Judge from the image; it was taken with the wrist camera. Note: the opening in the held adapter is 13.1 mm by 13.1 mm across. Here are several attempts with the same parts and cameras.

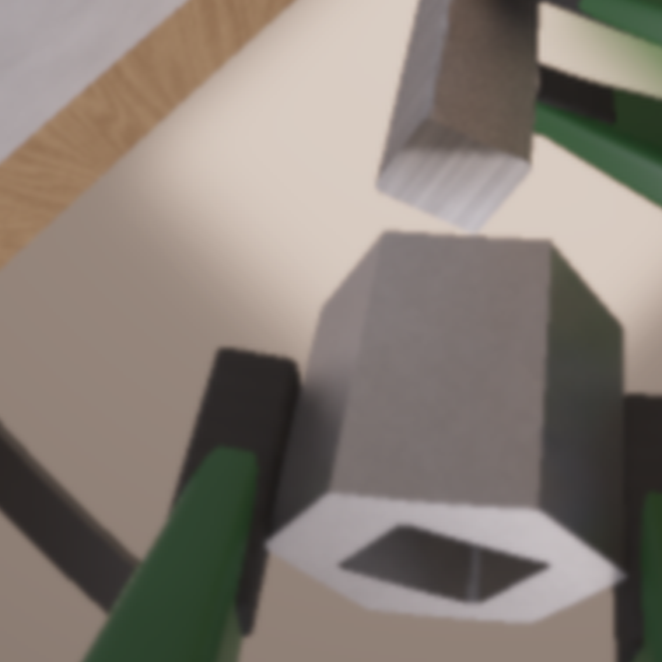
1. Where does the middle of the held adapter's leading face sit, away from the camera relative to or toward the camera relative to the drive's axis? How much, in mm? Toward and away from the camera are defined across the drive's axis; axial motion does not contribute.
away, 2.2 mm
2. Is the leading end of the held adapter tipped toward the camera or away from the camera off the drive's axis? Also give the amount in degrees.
toward, 1°
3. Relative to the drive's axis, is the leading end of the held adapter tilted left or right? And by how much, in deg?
0°
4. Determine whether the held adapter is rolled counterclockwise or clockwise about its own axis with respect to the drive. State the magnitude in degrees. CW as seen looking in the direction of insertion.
0°
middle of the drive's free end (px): (451, 178)

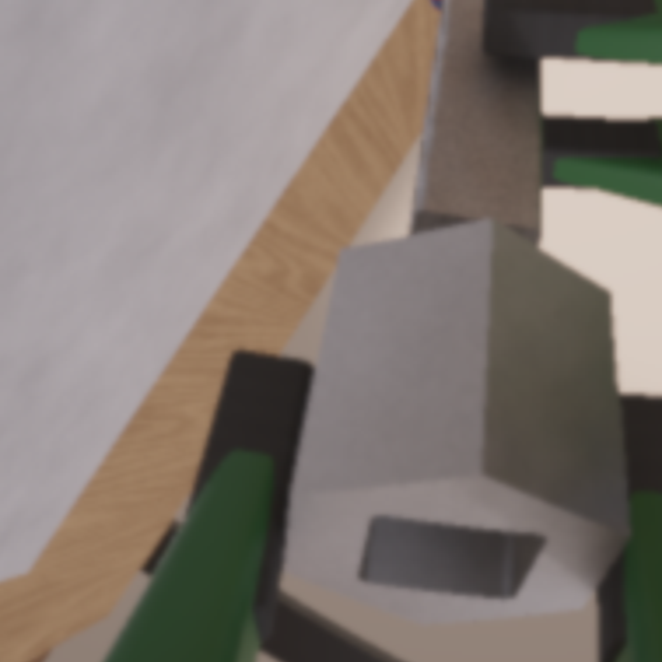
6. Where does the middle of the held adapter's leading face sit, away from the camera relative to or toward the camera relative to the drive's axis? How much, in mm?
toward, 0.1 mm
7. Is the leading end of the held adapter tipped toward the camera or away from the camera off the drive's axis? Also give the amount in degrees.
0°
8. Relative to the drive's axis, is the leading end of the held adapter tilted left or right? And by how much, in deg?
0°
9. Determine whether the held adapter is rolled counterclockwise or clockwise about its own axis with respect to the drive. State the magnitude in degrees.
0°
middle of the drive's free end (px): (469, 262)

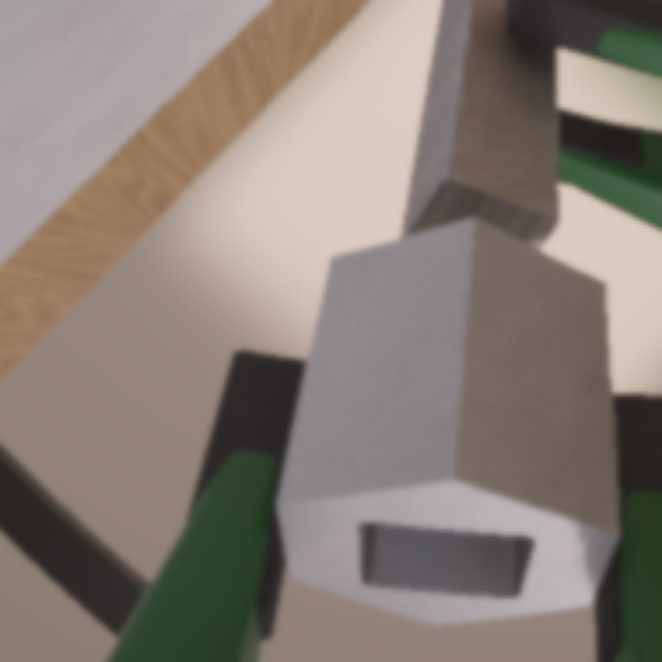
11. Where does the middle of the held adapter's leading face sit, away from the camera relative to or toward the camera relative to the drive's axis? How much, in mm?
away, 1.4 mm
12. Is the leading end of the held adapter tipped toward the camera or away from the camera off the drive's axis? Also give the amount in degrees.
0°
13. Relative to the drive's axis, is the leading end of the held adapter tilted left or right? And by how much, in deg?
left, 1°
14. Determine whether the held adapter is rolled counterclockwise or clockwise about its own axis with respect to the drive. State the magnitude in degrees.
counterclockwise, 21°
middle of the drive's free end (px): (476, 238)

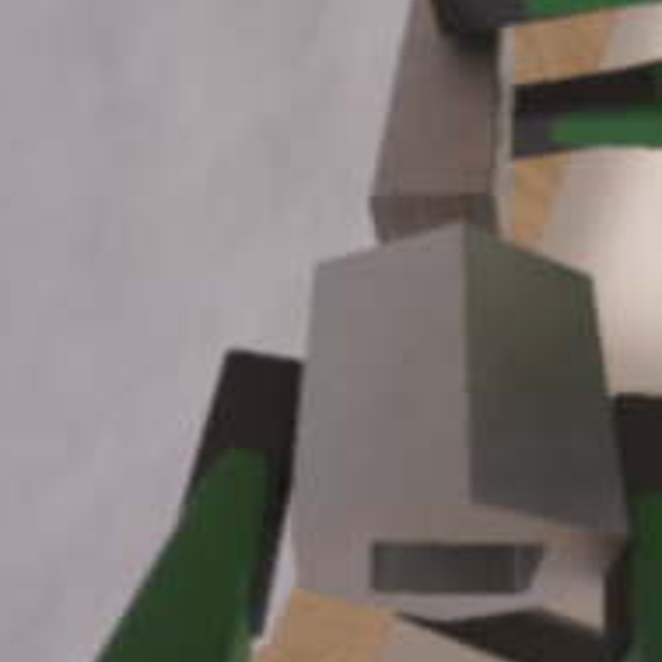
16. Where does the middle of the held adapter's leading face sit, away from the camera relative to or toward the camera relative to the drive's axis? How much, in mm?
toward, 0.5 mm
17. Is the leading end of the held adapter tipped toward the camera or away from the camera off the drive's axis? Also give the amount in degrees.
toward, 5°
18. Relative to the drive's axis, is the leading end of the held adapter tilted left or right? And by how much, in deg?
left, 5°
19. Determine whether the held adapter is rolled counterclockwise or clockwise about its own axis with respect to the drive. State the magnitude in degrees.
clockwise, 12°
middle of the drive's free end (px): (437, 239)

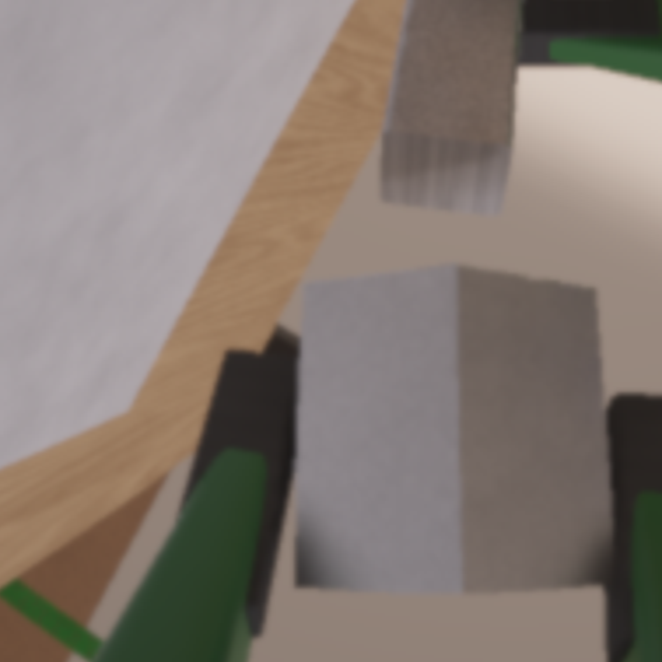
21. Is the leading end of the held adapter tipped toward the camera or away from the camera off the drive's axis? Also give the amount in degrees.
toward, 13°
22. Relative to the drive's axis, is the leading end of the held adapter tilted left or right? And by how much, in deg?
left, 6°
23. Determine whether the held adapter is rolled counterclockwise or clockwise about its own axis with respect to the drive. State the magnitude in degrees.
0°
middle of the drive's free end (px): (443, 175)

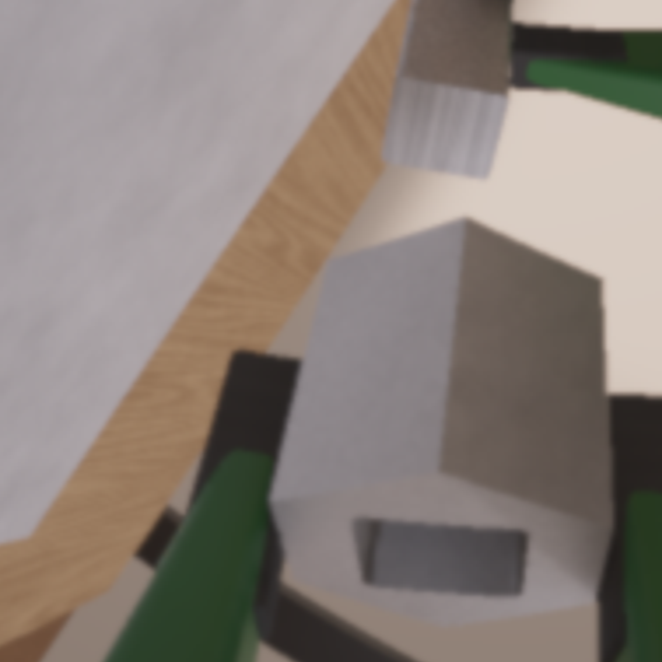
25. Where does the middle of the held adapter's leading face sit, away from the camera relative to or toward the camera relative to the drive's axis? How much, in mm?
away, 2.7 mm
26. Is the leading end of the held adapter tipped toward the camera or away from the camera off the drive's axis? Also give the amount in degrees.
0°
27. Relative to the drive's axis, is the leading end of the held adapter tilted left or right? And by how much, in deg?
right, 1°
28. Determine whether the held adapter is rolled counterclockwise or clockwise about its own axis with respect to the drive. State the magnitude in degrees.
counterclockwise, 9°
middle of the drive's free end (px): (443, 130)

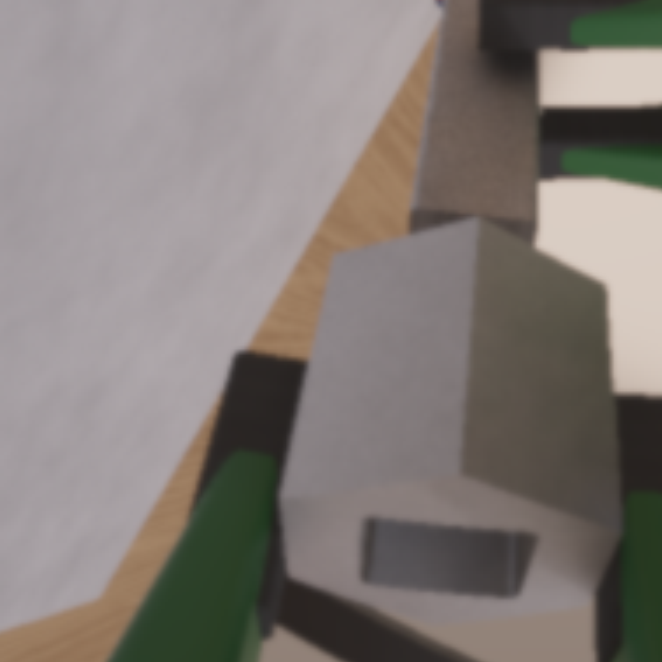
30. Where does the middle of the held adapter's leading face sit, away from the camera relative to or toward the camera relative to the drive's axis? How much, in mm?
0.0 mm
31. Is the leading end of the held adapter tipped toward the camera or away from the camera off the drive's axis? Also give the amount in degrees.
0°
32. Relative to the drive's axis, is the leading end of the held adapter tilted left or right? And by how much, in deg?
0°
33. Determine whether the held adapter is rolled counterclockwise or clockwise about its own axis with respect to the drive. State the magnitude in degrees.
0°
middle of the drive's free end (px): (469, 258)

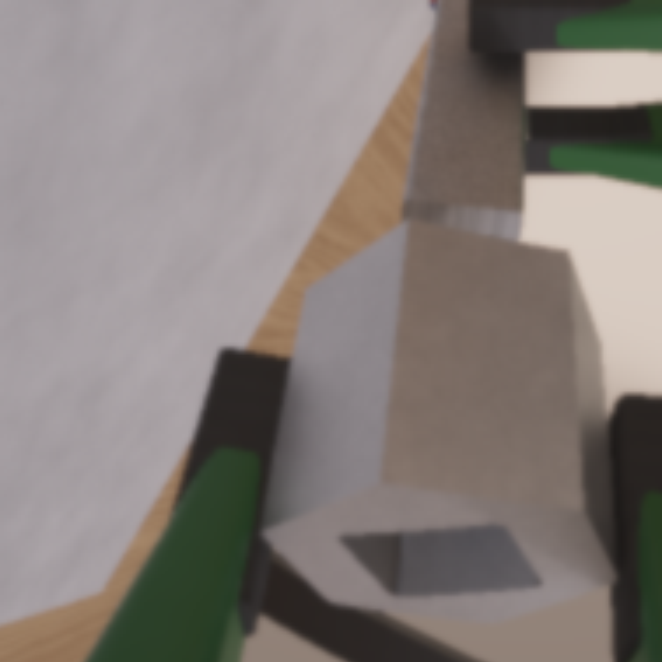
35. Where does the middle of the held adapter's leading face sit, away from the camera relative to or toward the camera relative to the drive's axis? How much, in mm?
toward, 4.2 mm
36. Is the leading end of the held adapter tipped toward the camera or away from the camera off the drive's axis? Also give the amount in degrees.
toward, 2°
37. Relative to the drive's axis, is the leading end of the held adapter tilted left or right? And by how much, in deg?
left, 2°
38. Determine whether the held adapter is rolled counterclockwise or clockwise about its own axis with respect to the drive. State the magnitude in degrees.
counterclockwise, 21°
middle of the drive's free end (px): (458, 247)
